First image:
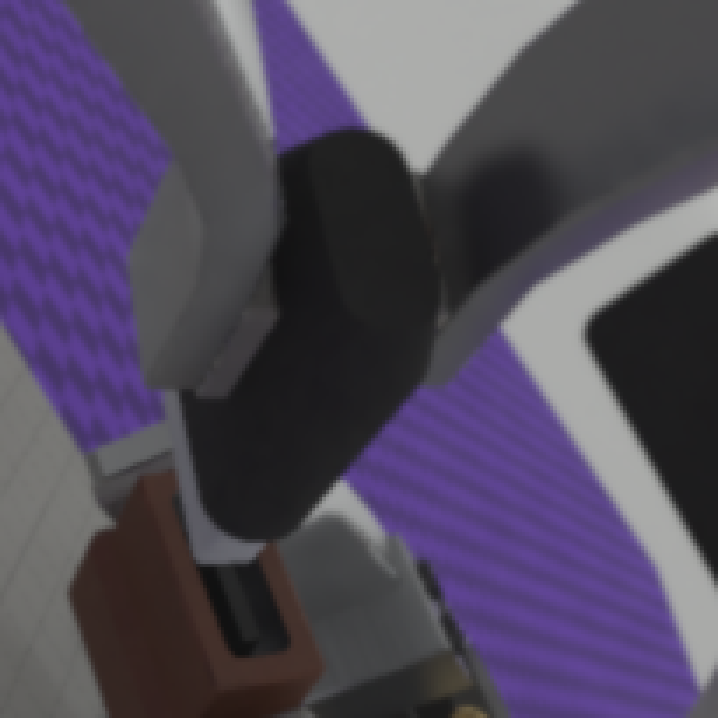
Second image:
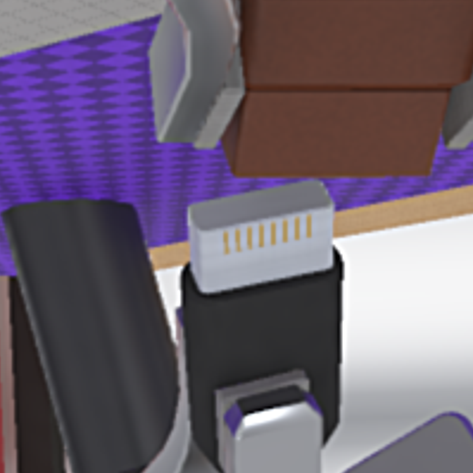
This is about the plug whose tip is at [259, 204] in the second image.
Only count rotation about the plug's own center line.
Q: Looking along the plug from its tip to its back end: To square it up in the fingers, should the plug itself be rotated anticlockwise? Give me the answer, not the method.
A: Yes
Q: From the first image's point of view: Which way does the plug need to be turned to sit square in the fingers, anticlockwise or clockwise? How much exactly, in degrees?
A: Clockwise, 3°
